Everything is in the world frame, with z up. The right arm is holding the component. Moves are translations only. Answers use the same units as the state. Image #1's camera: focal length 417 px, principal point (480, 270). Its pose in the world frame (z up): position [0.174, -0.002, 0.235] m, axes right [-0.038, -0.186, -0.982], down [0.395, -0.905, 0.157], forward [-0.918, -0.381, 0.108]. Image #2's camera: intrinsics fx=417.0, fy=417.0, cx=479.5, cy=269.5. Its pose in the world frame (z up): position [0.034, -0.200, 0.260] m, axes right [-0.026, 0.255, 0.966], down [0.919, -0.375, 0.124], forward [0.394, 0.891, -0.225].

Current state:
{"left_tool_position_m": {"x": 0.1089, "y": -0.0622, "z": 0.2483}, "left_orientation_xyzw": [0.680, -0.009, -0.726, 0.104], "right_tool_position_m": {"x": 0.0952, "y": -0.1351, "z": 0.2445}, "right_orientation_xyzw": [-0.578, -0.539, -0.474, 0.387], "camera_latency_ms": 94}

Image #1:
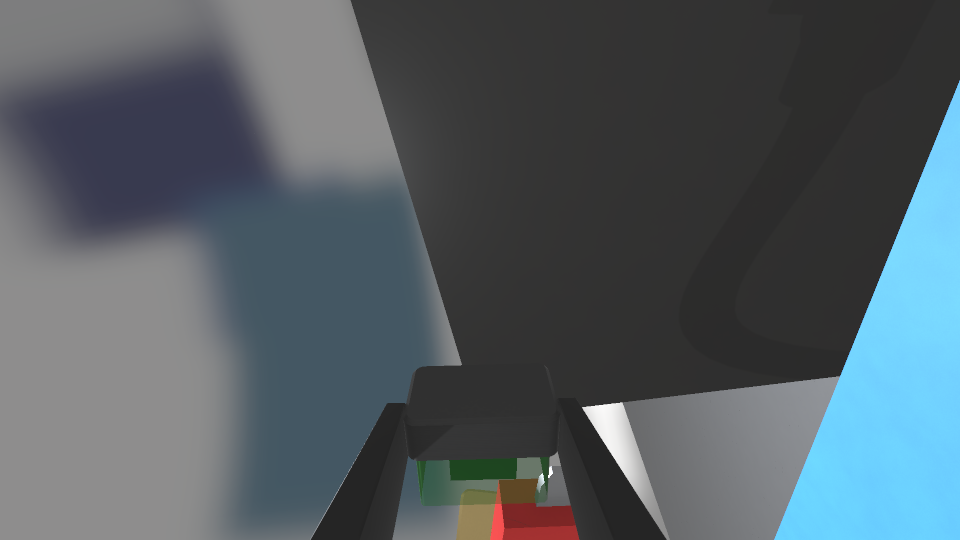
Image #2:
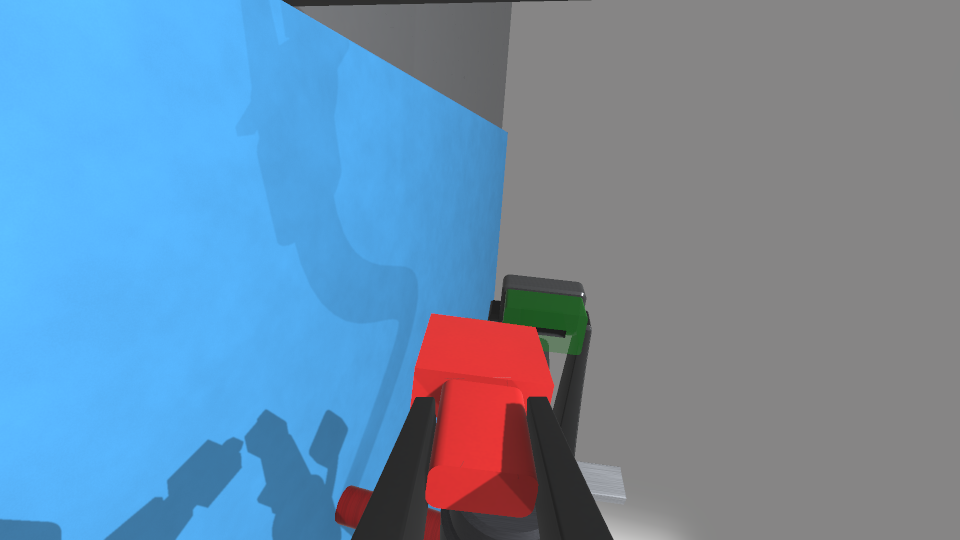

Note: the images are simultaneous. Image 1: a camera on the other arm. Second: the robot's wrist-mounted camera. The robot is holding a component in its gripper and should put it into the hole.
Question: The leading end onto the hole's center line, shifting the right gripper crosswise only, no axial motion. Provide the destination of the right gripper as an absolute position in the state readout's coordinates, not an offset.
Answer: {"x": 0.0975, "y": -0.1317, "z": 0.2648}
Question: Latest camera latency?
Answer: 94 ms
